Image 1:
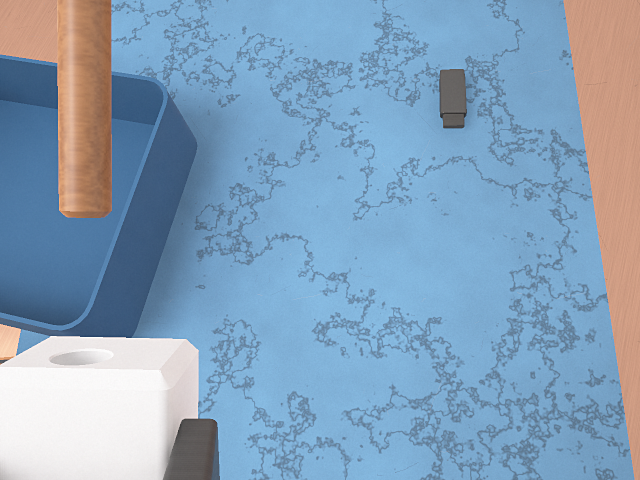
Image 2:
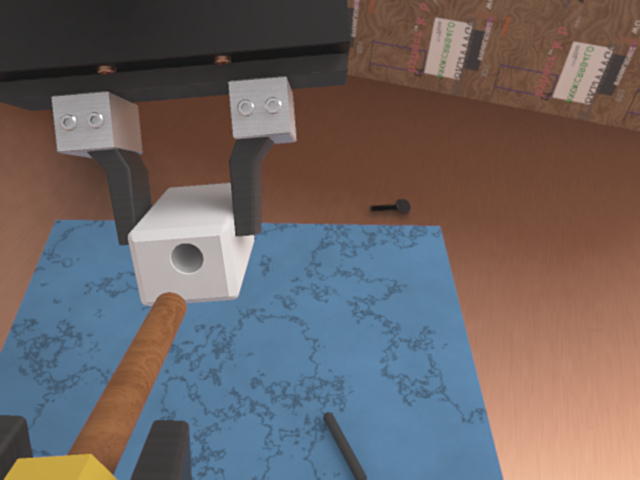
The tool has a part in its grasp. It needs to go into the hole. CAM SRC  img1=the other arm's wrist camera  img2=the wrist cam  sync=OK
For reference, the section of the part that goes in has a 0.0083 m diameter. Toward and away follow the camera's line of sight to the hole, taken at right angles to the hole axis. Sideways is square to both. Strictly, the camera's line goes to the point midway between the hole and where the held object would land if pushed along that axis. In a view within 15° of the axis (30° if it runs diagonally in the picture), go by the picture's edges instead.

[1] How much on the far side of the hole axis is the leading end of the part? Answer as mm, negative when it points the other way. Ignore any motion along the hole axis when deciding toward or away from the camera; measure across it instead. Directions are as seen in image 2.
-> 2.4
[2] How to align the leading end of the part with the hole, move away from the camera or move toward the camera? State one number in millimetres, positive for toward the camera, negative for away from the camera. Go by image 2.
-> 2.4
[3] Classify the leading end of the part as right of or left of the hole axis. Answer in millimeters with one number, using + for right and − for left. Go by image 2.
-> 2.1
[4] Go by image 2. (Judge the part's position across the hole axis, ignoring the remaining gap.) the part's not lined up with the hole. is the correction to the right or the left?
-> to the left
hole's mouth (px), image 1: (81,356)
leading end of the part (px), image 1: (85,217)
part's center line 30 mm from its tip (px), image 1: (84,34)
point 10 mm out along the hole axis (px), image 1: (81,297)
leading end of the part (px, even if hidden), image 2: (171,304)
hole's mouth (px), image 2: (187,258)
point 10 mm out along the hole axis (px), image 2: (179,272)
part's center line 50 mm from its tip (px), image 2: (105,434)
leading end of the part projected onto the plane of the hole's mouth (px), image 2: (190,268)
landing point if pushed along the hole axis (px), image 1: (86,351)
